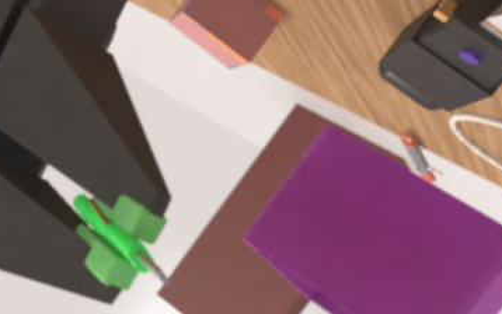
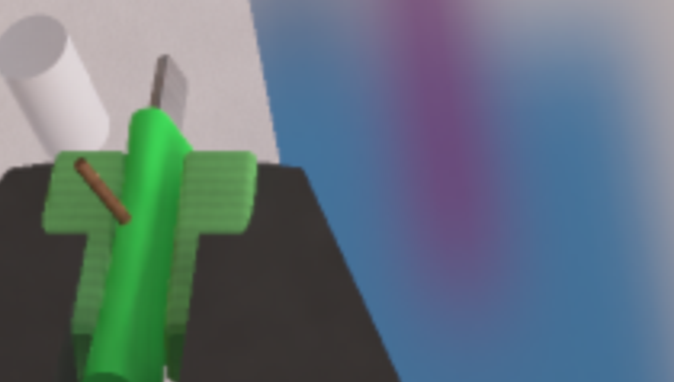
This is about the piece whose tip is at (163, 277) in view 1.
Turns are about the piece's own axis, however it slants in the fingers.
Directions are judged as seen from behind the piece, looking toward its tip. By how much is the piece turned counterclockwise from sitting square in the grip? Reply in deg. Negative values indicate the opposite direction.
26
